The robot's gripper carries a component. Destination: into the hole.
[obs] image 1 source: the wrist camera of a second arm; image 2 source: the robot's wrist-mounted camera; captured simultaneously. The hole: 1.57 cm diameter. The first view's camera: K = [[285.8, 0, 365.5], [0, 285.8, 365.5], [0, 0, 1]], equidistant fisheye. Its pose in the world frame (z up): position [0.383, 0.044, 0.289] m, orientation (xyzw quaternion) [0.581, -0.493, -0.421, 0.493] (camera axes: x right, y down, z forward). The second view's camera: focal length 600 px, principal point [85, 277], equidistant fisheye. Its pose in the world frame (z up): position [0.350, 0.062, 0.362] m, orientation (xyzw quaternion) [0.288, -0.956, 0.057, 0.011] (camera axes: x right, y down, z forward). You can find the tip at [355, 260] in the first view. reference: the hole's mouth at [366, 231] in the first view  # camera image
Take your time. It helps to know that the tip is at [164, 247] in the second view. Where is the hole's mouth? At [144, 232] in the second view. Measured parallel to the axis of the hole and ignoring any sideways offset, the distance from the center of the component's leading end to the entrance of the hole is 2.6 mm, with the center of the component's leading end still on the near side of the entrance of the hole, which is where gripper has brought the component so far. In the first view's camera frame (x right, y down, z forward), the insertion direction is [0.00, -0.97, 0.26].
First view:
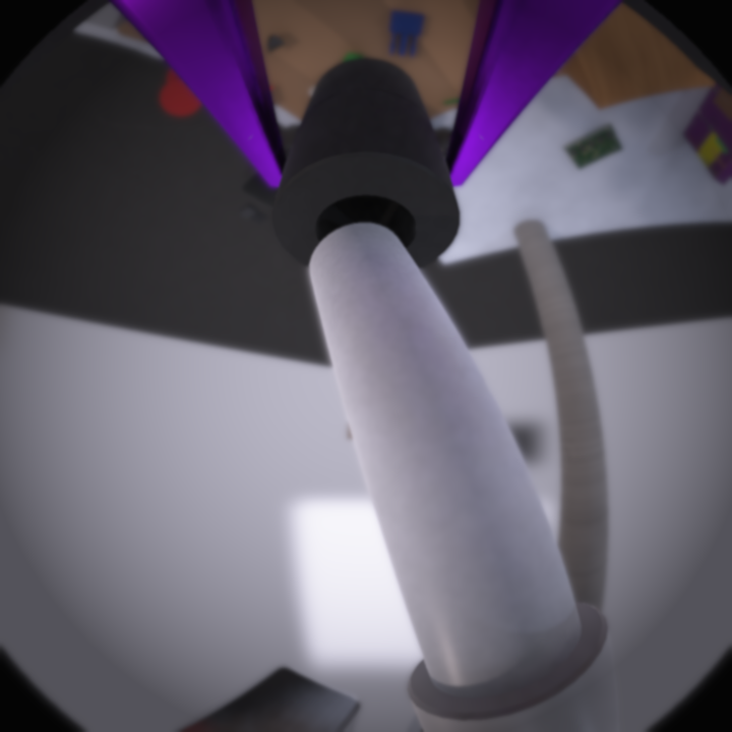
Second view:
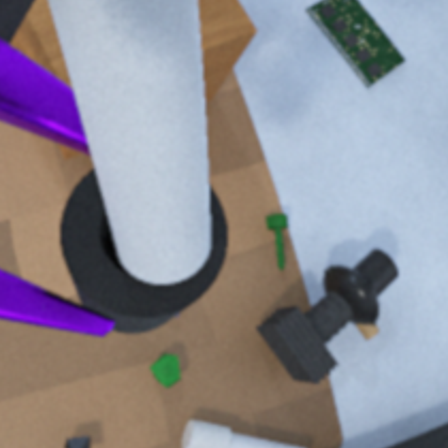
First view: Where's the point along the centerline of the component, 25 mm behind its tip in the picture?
[413, 394]

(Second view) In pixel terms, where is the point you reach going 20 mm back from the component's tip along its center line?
[152, 169]

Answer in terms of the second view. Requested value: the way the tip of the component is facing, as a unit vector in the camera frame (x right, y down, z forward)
[0.19, 0.50, 0.84]

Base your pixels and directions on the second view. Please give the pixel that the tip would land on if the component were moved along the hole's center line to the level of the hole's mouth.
[162, 250]

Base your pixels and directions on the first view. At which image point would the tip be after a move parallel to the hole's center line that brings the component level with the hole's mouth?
[355, 247]

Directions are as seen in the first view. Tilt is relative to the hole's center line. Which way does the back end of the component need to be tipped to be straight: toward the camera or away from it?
The back end needs to be tipped away from the camera.

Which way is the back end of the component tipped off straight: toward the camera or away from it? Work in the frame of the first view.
The back end is tipped toward the camera.

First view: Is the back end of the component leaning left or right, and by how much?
Right, 16°

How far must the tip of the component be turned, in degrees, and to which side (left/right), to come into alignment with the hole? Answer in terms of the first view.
16 degrees, right

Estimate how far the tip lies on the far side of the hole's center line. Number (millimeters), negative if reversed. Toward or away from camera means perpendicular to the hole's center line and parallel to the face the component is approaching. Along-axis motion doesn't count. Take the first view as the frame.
4

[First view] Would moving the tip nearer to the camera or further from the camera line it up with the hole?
Nearer

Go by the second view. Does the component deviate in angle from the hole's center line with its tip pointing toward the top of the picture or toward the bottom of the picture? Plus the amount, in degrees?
22° down

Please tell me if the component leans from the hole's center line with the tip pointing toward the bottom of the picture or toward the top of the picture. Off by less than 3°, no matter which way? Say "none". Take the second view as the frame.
Down
